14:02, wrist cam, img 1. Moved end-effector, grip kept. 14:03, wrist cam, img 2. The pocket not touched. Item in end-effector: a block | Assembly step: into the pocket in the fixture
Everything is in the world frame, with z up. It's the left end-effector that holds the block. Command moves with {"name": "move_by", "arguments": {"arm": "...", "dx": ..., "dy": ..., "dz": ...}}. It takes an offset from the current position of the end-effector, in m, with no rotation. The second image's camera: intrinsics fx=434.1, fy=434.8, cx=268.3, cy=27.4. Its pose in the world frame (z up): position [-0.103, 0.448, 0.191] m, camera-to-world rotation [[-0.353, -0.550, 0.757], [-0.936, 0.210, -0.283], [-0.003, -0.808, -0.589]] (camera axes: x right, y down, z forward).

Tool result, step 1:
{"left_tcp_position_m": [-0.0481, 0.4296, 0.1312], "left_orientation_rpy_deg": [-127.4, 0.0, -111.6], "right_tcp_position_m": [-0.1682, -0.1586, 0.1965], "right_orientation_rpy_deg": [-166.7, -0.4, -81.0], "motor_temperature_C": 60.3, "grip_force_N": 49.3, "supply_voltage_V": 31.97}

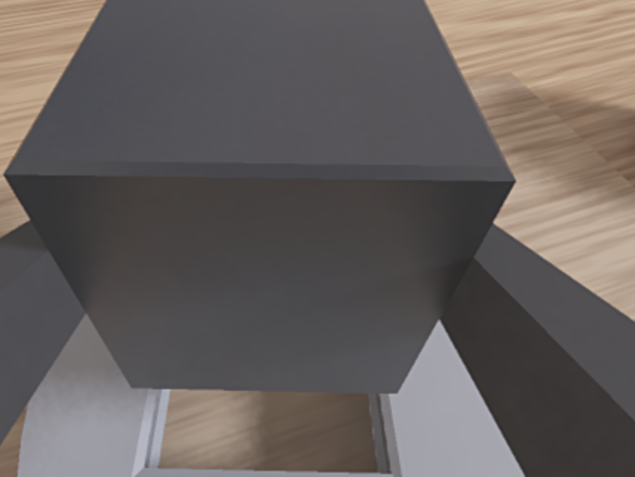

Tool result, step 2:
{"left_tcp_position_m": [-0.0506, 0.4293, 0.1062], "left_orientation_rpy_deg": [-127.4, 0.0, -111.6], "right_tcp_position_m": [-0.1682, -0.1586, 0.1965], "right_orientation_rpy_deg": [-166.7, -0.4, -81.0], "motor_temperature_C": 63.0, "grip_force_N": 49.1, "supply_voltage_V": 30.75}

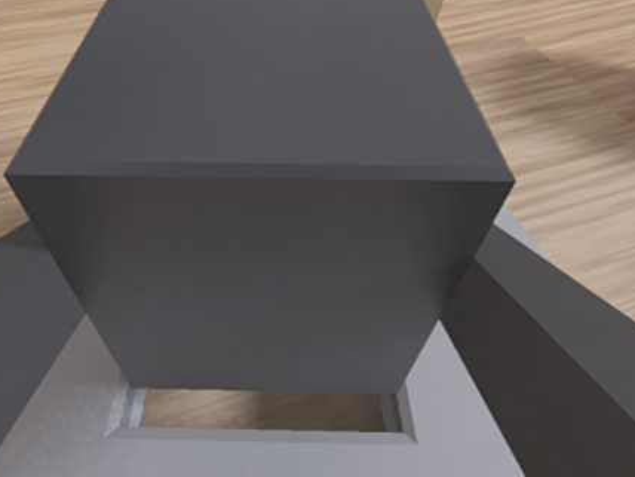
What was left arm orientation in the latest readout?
[-127.4, 0.0, -111.6]
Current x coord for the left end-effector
-0.0506
